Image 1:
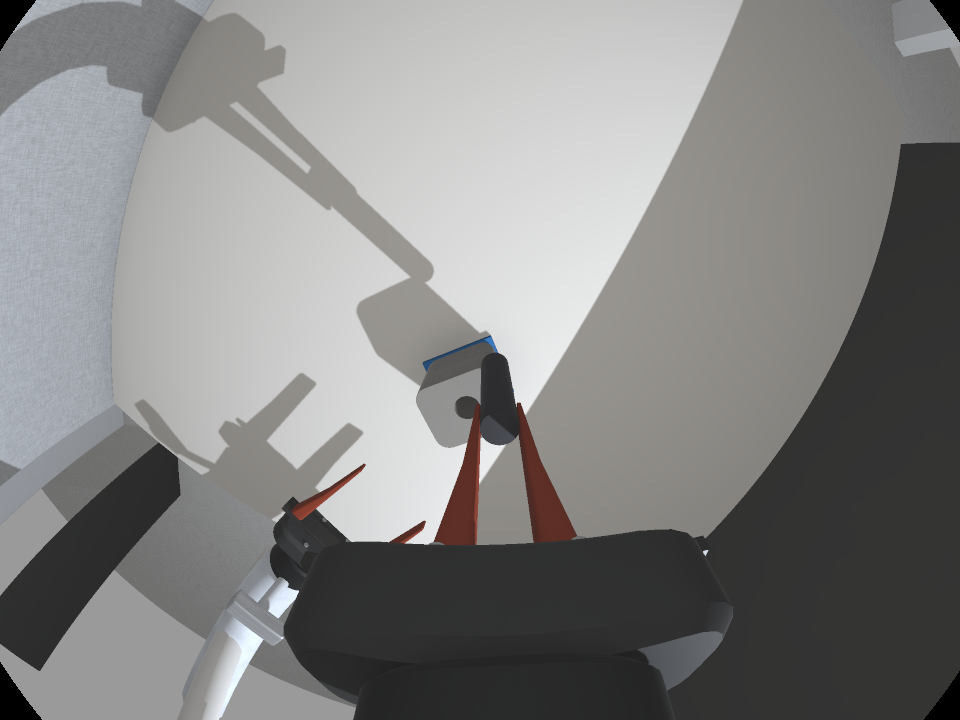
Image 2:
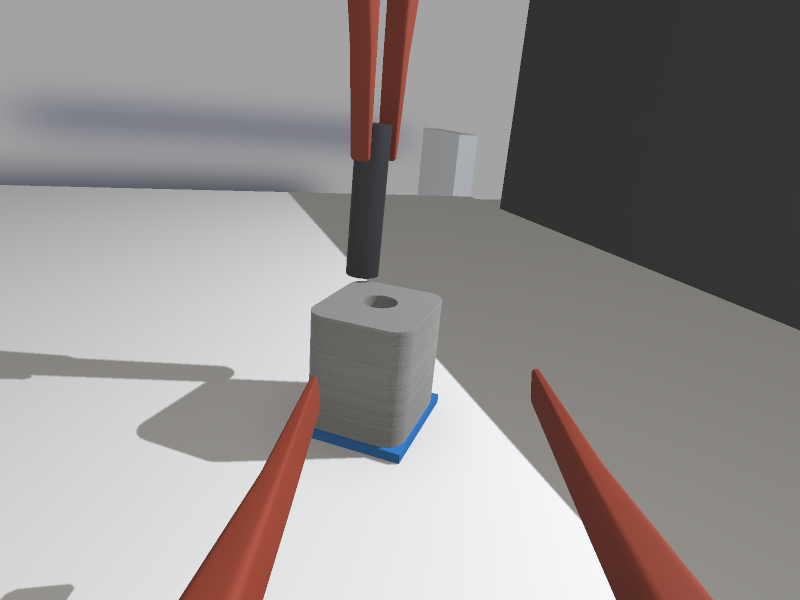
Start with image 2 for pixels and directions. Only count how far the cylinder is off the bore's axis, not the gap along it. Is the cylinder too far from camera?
Yes
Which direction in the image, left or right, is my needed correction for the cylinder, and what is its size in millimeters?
Right, 10.8 mm
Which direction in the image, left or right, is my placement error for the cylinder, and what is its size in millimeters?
Left, 10.8 mm
